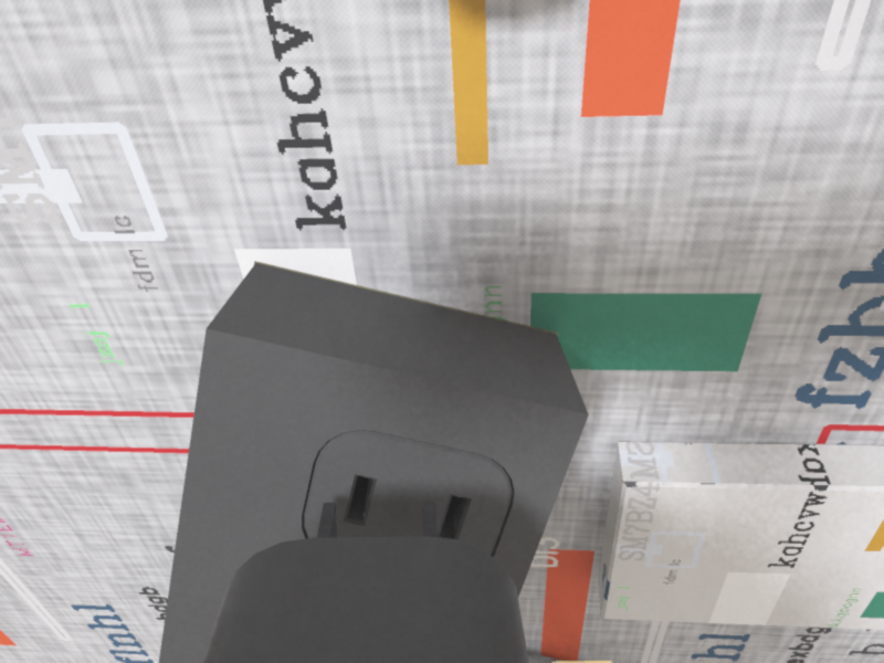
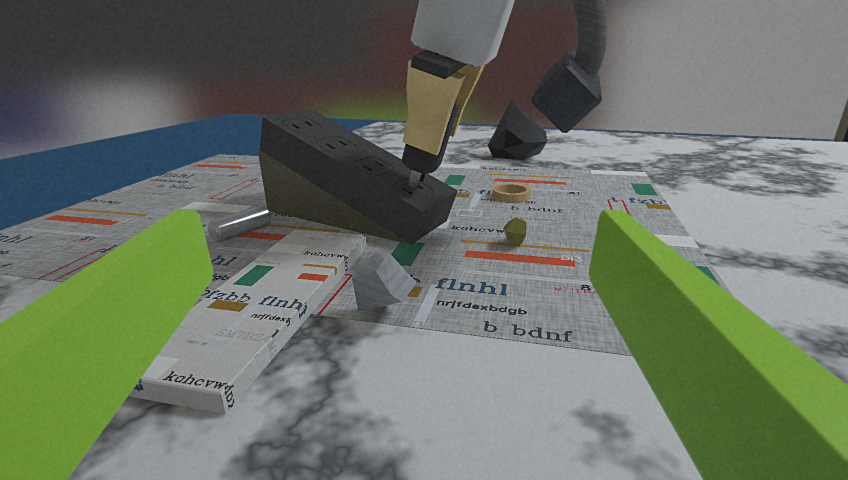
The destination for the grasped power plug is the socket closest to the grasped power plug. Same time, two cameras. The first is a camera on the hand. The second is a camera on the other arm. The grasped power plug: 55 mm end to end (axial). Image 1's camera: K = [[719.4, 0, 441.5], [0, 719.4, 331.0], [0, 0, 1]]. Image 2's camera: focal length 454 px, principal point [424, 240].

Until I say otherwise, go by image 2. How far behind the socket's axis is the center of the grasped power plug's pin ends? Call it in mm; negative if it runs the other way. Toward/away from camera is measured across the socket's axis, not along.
+3.2
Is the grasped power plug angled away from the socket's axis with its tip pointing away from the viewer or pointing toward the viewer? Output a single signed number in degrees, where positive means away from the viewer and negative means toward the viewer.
+1
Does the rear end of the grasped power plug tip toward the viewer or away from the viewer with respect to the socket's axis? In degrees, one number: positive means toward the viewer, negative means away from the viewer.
+1
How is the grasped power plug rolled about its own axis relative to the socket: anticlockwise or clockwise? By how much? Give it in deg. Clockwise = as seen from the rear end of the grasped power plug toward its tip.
anticlockwise, 14 degrees
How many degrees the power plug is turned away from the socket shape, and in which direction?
14° counterclockwise
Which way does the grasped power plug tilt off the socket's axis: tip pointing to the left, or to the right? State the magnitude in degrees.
right, 1 degree
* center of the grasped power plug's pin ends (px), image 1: [380, 520]
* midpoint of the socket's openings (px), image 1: [406, 510]
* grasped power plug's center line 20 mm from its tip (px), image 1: [371, 644]
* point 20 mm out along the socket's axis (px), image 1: [400, 626]
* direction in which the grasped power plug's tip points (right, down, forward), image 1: [-0.03, -0.41, 0.91]
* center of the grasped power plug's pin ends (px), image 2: [415, 183]
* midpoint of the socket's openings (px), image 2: [412, 188]
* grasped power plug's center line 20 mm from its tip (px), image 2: [423, 156]
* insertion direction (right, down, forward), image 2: [-0.27, 0.79, 0.54]
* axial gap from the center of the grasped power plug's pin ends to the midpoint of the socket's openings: 2.4 mm
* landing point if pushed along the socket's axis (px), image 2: [414, 186]
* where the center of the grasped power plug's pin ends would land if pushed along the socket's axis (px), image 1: [381, 508]
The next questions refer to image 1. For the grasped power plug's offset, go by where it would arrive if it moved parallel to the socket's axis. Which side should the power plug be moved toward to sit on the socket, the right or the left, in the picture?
right
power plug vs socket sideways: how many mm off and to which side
3.3 mm, left
